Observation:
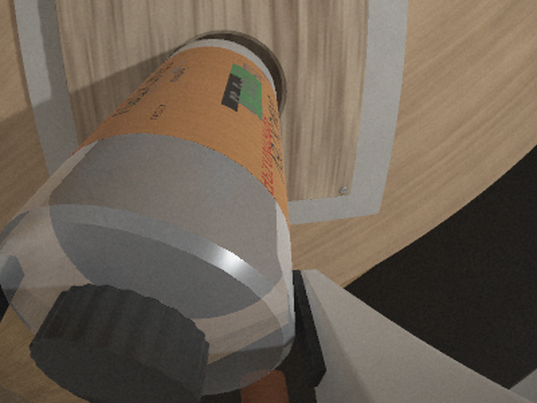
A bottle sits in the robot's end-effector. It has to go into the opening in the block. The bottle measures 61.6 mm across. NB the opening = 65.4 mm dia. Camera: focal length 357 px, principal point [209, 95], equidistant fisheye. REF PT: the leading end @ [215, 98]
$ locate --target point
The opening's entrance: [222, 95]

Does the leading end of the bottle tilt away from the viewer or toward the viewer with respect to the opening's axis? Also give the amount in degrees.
away, 1 degree
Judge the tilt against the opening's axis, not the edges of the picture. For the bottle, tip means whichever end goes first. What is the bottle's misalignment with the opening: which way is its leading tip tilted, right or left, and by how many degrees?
Right, 8 degrees
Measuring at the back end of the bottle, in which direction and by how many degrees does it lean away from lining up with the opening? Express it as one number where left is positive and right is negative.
+8°
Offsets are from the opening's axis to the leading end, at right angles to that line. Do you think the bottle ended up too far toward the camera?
Yes
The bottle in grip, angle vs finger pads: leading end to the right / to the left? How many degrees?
right, 8 degrees
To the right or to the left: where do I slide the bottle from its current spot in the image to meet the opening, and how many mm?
To the right, 3.9 mm
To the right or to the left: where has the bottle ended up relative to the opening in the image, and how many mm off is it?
To the left, 3.9 mm
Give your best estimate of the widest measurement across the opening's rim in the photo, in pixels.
122 px
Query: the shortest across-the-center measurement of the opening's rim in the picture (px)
115 px
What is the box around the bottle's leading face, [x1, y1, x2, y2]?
[160, 42, 271, 147]
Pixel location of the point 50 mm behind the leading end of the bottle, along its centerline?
[199, 142]
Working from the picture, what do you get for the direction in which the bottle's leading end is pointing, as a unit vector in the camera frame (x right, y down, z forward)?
[0.13, -0.33, 0.93]
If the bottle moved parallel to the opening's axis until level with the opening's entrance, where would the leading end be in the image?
[214, 93]
